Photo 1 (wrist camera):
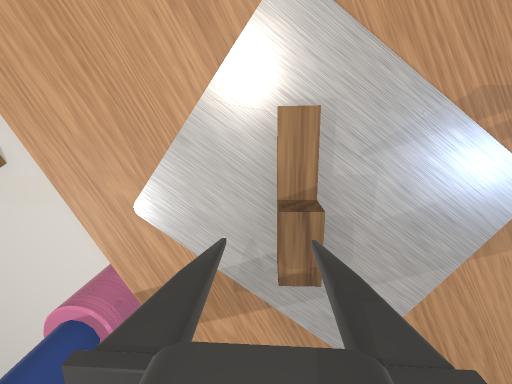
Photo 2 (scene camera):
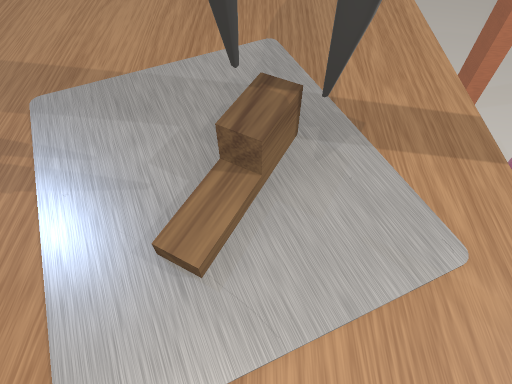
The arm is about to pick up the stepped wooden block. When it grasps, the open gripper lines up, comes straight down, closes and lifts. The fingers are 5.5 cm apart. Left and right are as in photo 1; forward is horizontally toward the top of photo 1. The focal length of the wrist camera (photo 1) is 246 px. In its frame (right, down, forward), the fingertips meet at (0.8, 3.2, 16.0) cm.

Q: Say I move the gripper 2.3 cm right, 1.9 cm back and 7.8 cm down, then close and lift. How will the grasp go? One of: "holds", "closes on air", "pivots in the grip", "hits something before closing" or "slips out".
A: holds

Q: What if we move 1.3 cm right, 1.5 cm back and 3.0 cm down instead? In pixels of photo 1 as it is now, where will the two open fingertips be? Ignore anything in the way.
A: (250, 241) and (321, 243)

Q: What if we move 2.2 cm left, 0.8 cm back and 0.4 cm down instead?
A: (196, 247) and (277, 249)
